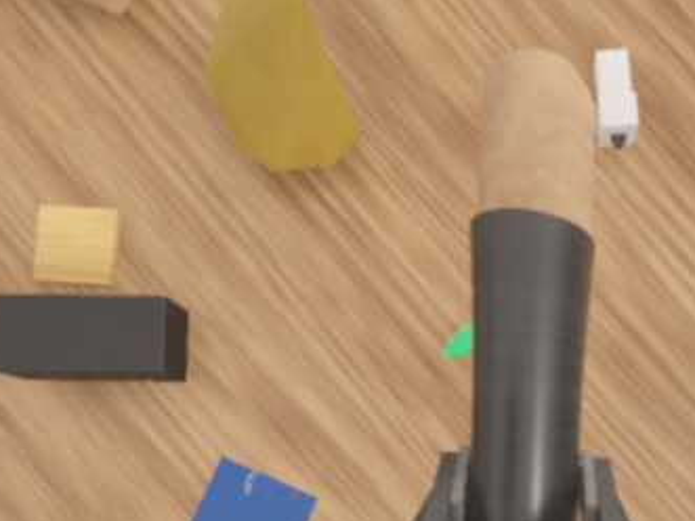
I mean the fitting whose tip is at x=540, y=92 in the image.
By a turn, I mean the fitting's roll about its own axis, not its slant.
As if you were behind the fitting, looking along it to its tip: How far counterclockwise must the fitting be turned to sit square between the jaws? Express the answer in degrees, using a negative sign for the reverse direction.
-27

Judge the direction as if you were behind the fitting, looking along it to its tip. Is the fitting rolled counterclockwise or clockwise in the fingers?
counterclockwise
